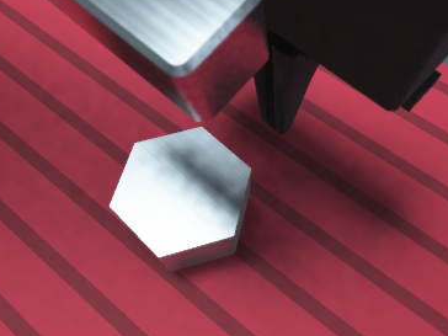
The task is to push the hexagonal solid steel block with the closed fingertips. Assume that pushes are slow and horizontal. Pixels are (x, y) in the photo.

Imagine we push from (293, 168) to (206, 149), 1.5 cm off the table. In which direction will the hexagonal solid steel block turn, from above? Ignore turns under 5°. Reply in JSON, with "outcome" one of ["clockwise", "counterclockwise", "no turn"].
{"outcome": "counterclockwise"}
